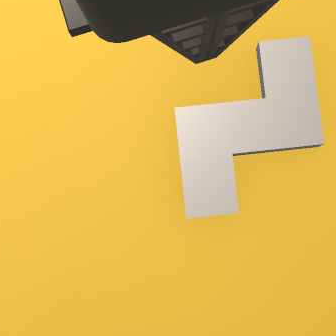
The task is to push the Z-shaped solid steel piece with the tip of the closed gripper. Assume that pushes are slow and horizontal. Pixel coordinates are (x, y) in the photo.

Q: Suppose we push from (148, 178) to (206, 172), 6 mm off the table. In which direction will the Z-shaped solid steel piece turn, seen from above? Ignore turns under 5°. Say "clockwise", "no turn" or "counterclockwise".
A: counterclockwise
